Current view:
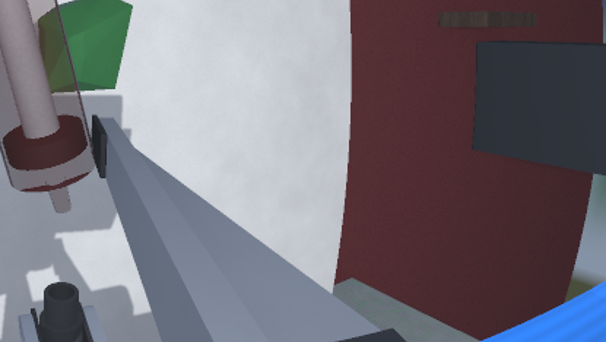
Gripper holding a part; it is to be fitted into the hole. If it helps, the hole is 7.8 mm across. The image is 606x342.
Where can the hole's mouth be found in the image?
(61, 292)

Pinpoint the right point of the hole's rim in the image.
(74, 292)

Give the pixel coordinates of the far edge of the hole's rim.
(61, 284)

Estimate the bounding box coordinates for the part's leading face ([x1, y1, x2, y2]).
[55, 205, 71, 213]

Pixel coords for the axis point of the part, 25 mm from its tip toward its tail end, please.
(40, 126)

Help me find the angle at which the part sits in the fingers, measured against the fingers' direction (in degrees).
84

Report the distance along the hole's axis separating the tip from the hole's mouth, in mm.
27.8

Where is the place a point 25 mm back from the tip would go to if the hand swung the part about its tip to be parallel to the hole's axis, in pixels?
(63, 123)

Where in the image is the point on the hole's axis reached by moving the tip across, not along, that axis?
(61, 211)

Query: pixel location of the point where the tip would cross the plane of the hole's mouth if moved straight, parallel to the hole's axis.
(62, 289)

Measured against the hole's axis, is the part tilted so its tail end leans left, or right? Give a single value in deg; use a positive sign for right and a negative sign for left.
-13

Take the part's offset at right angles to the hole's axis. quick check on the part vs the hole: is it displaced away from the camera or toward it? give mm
away from the camera, 1.4 mm

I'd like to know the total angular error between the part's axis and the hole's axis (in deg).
13
